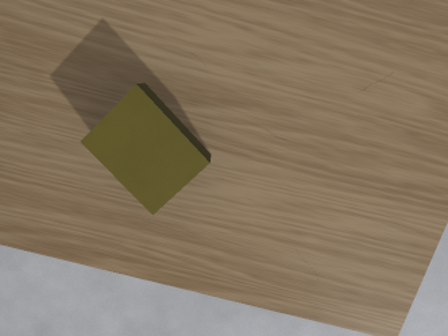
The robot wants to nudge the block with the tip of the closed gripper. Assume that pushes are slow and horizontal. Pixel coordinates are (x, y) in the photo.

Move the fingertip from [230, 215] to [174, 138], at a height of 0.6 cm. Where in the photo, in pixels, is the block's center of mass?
[149, 148]

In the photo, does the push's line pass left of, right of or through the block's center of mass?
Right of it

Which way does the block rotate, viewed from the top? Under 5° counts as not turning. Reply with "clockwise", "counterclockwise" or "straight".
counterclockwise
